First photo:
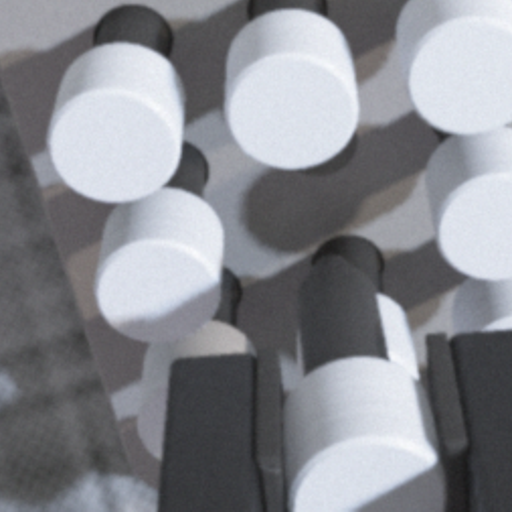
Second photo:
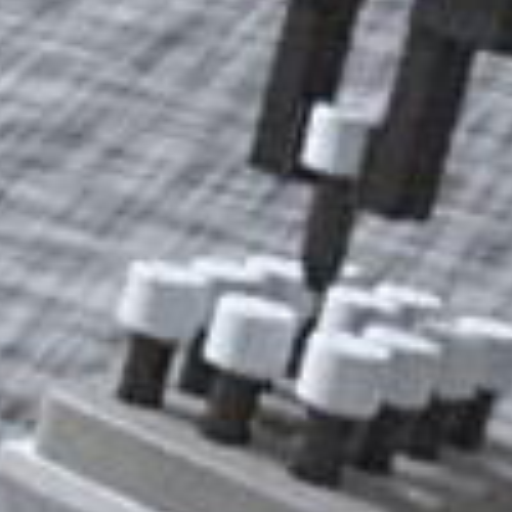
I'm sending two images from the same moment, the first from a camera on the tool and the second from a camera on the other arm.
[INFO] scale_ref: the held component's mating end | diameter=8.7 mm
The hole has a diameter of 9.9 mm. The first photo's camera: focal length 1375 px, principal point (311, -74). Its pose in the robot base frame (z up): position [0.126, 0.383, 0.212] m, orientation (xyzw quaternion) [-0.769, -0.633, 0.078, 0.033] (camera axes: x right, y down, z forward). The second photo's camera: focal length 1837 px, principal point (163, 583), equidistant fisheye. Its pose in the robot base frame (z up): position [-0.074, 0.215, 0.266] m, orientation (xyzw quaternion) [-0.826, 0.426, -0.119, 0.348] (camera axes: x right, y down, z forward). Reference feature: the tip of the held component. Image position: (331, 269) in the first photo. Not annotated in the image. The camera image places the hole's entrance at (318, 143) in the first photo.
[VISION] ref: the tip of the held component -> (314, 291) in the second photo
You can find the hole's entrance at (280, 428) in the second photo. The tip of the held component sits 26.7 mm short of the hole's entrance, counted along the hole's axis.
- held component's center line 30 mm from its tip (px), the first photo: (365, 476)
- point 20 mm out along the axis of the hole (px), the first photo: (325, 237)
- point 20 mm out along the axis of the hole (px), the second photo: (308, 326)
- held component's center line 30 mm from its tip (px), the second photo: (350, 130)
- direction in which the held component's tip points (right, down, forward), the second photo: [-0.20, 0.92, 0.33]
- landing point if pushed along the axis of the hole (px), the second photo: (277, 427)
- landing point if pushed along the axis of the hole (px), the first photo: (321, 139)
